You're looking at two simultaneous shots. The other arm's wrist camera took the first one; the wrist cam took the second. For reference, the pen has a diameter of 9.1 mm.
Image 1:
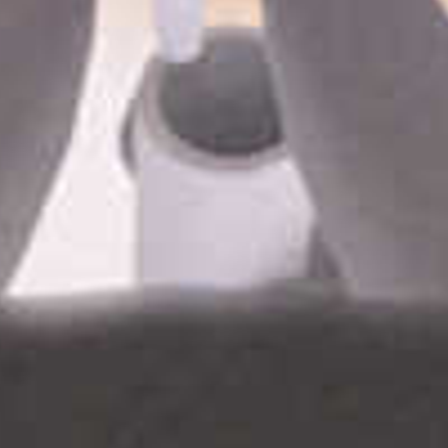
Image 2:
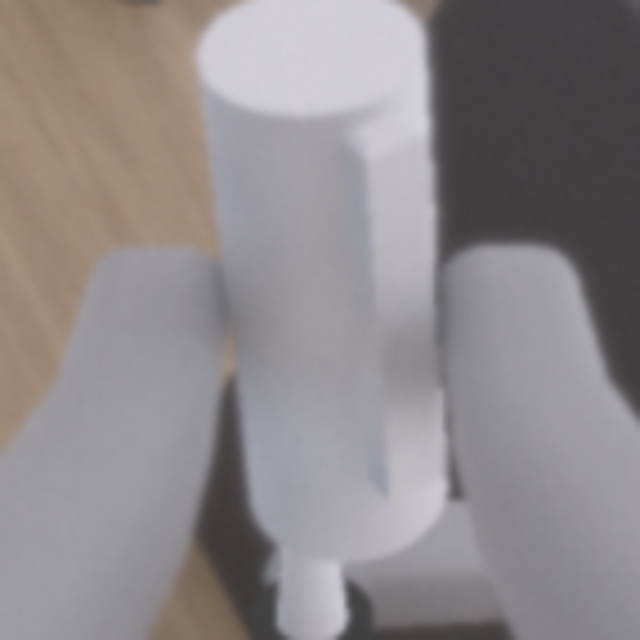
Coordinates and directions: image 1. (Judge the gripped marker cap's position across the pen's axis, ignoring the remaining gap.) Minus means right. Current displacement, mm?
-3.3 mm

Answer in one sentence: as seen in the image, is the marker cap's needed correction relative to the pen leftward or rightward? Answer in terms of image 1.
Its needed correction is leftward.

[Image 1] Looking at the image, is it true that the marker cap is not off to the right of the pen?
No

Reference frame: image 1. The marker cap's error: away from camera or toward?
Toward the camera.

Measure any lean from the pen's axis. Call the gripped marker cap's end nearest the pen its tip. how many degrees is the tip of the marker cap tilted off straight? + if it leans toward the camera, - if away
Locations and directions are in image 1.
+2°

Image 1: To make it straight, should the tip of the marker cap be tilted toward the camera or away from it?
The tip should be tilted 2° away from the camera.
